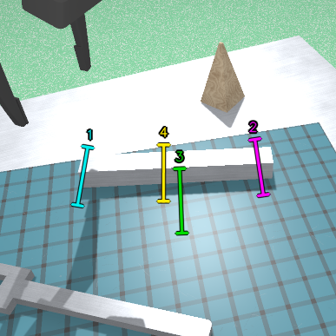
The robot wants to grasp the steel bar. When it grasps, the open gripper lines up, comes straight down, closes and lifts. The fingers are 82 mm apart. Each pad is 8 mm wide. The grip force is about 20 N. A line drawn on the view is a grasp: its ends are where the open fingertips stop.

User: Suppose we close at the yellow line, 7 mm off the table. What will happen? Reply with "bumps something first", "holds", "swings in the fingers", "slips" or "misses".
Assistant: holds
